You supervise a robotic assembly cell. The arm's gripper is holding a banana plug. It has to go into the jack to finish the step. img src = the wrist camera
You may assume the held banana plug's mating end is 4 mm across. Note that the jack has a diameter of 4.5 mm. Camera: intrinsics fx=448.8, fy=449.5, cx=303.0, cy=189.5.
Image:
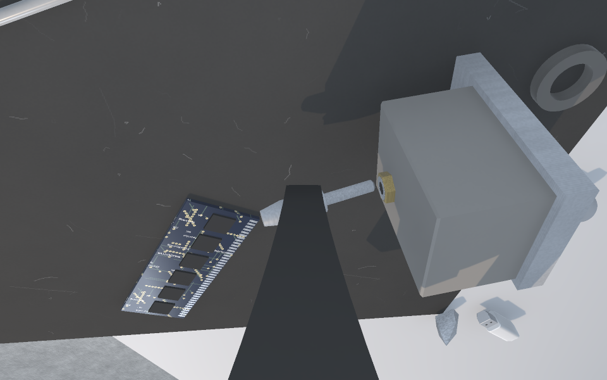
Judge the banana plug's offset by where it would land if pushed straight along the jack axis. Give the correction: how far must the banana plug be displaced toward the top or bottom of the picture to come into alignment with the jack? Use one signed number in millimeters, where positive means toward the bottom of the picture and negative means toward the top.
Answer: +1.5 mm
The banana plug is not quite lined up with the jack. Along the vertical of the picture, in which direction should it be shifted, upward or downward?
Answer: Downward
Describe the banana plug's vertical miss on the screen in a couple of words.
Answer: Too far up
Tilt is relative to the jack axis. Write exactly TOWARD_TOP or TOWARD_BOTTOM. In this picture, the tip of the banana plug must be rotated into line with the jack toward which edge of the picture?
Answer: TOWARD_BOTTOM
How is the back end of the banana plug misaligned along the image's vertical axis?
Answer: Tilted down
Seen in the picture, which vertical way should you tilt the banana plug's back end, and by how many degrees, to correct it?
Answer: Up, 6°
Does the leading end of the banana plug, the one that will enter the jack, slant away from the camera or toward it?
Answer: away
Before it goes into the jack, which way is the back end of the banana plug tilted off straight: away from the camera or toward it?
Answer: The back end is tilted 6° toward the camera.
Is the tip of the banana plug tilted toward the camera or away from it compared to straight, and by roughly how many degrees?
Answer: Away from the camera, 6°
